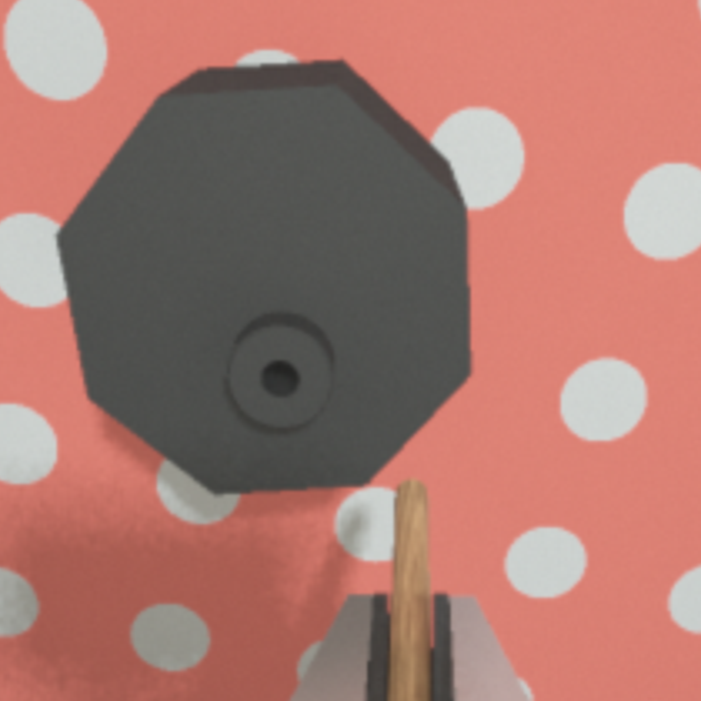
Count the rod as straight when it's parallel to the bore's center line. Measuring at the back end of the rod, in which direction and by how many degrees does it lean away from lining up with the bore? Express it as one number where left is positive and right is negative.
+2°
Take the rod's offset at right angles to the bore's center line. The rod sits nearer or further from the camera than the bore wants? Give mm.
Further, 13.6 mm.
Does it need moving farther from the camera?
No.
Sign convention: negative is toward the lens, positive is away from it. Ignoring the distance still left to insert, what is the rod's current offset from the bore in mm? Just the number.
13.6
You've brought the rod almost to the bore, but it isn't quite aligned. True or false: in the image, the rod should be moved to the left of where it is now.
True
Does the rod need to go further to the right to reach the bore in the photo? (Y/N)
N
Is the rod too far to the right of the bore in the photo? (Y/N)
Y
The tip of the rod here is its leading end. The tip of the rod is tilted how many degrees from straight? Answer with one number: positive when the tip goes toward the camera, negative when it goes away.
+2°
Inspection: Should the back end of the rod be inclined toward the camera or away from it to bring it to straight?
The back end should be inclined 2° toward the camera.
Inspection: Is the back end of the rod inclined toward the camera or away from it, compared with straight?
The back end is inclined 2° away from the camera.
